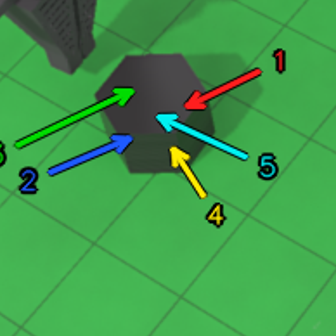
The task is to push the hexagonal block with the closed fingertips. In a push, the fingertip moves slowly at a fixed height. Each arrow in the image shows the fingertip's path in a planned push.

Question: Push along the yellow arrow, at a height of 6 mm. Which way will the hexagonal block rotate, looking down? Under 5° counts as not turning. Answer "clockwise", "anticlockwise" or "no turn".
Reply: no turn
